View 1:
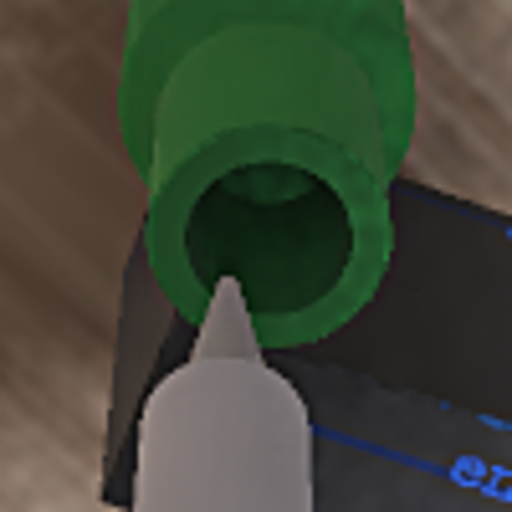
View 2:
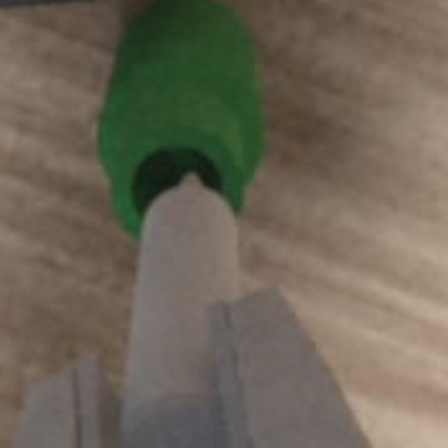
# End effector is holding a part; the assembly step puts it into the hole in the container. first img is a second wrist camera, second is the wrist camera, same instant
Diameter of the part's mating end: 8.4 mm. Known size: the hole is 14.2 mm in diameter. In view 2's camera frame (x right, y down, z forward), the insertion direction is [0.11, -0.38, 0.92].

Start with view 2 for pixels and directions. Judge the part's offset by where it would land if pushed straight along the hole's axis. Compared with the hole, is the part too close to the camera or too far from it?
Too close

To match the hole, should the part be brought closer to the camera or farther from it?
Farther
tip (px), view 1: [228, 286]
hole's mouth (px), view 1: [269, 240]
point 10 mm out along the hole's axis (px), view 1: [269, 290]
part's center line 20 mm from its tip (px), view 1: [225, 397]
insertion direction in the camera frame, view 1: [0.00, -0.49, 0.87]
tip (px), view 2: [191, 178]
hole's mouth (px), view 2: [176, 190]
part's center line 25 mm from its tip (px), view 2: [189, 229]
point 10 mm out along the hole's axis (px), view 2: [175, 209]
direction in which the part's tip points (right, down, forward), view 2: [0.11, -0.38, 0.92]
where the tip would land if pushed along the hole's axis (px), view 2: [191, 169]
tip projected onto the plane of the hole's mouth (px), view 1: [228, 262]
